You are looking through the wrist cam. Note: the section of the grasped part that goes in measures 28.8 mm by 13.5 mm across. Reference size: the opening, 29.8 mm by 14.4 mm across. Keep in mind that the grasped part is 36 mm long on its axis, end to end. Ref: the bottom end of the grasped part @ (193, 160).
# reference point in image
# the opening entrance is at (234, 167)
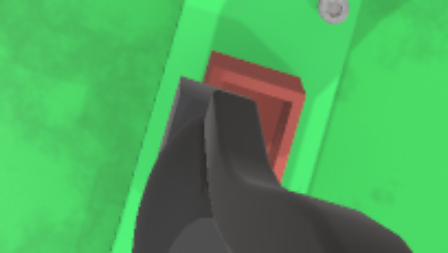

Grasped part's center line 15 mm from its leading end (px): (193, 203)
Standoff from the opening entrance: 3 mm
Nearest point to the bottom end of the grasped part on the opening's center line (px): (235, 176)
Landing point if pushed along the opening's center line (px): (192, 151)

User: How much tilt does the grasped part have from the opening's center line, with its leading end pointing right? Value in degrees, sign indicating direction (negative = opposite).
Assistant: 0

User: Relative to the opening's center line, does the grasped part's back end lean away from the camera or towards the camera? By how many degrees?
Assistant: Towards, 2°

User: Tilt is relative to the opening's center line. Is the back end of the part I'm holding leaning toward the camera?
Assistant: Yes.

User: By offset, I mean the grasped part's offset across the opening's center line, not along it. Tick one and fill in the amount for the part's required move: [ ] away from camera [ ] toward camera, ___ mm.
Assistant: Away from camera, 4 mm

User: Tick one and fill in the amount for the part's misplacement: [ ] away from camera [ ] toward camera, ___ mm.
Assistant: Toward camera, 4 mm
